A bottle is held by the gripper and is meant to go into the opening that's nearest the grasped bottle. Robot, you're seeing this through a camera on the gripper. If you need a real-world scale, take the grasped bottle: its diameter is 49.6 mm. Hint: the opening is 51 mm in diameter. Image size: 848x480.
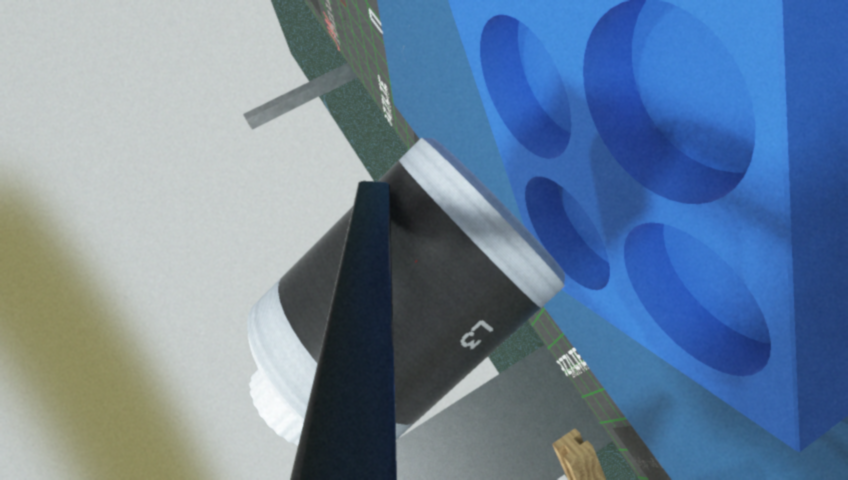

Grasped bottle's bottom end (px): x=497, y=206
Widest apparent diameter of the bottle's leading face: 189 px
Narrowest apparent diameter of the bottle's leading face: 9 px
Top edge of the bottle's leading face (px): x=433, y=139
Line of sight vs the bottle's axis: 87 deg
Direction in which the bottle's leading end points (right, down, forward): [0.72, -0.69, -0.11]
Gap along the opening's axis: 42 mm
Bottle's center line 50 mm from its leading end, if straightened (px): x=316, y=310
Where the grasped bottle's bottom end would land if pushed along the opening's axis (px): x=632, y=129
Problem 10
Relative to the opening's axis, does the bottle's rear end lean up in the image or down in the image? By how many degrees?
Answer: Down, 14 deg
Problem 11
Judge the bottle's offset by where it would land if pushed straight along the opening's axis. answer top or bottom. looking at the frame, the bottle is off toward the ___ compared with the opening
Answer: bottom
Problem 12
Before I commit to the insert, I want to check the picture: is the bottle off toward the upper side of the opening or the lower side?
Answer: It's off toward the lower side in the picture.
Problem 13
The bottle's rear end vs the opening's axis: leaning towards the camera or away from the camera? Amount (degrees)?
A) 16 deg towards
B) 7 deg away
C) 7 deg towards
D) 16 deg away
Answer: D
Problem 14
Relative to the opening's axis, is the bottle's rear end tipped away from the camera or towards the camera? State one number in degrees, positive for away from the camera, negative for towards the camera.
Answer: 16
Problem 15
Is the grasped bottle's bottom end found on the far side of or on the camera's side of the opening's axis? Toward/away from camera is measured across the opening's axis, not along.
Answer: Far side
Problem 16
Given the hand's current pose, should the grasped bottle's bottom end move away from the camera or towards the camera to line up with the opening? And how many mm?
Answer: Towards, 11 mm
